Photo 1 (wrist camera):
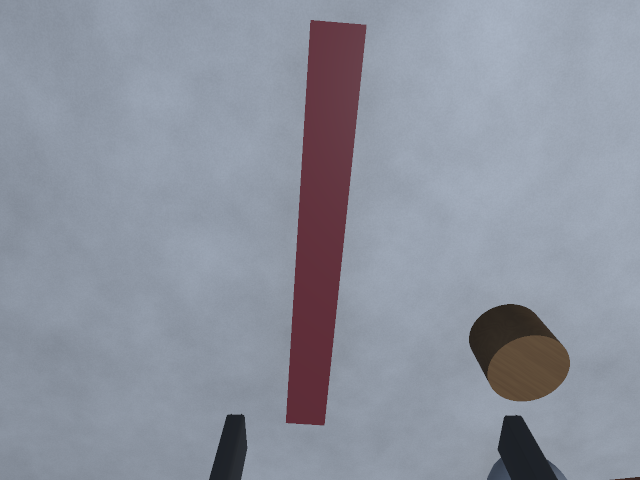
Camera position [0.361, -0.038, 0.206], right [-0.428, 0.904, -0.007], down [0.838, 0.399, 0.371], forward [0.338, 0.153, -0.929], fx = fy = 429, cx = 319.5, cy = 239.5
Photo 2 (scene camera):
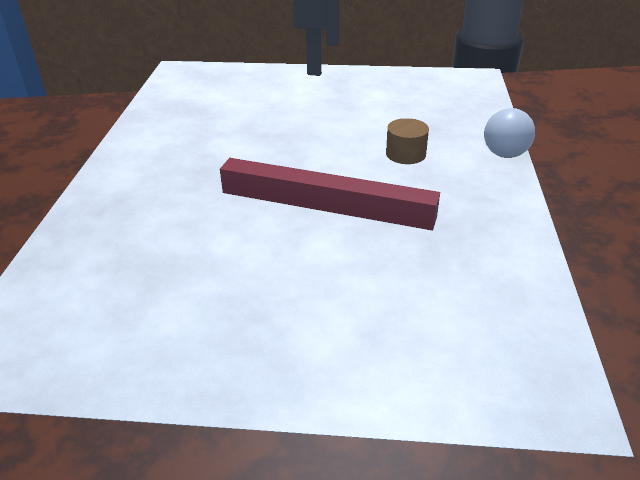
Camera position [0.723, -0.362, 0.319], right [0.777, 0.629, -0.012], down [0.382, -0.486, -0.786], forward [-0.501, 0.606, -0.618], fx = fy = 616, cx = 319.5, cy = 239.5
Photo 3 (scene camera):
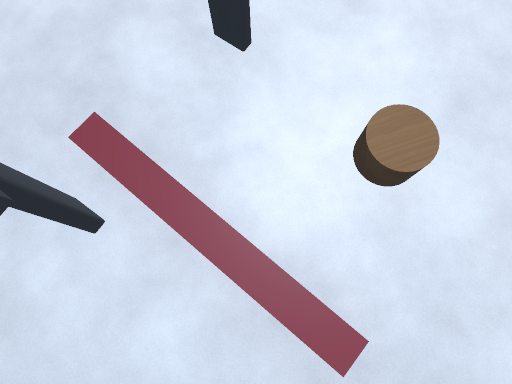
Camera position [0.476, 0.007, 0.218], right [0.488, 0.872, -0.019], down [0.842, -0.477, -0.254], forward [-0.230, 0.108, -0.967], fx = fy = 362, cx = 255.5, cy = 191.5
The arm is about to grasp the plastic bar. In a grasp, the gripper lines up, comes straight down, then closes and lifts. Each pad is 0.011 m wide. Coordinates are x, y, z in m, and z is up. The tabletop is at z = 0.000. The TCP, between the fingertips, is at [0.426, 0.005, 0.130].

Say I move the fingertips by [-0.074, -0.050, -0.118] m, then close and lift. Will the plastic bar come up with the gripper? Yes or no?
Yes

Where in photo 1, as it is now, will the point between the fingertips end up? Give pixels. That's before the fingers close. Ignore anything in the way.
[318, 39]

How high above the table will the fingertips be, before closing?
0.012 m

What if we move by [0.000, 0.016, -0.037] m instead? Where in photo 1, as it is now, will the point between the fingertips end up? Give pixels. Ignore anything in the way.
[404, 354]
